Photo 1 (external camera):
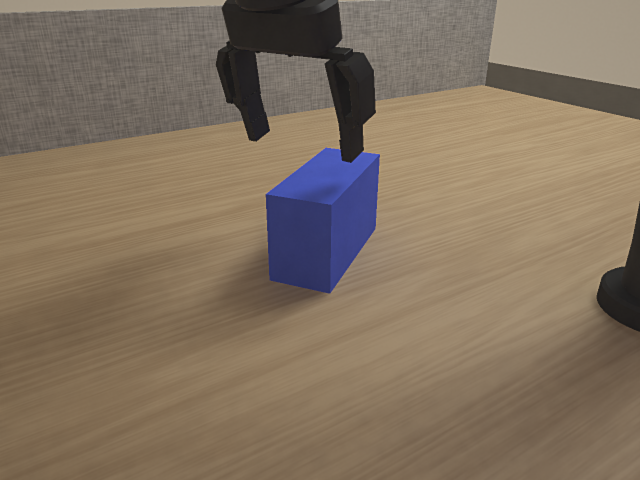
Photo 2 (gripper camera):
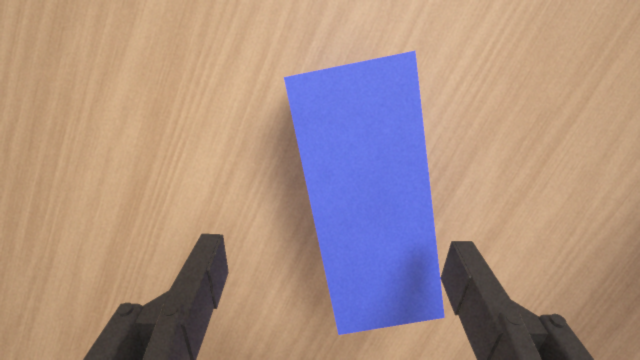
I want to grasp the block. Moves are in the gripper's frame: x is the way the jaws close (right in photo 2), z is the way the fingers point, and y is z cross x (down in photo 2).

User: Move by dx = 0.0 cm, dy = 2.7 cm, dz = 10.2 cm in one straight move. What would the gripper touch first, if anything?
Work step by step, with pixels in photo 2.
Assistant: Path of the gripper's tip: (336, 256) to (329, 188)
Height above the table: 11.7 cm to 1.1 cm
After 2.5 cm, a finger hits the block at (437, 253).
Answer: The block

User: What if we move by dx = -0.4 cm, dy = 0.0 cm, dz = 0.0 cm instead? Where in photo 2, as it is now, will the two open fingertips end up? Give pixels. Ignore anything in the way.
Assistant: (217, 253) and (436, 259)

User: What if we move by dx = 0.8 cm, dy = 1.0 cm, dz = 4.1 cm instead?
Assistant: (258, 218) and (432, 223)

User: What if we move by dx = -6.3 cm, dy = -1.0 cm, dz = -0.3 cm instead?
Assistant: (78, 237) and (309, 244)

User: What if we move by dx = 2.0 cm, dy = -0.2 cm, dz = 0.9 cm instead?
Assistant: (272, 239) and (482, 245)

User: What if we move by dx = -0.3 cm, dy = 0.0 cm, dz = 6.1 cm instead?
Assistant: (245, 184) and (409, 189)

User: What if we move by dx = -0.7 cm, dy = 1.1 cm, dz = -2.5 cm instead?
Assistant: (196, 314) and (440, 320)
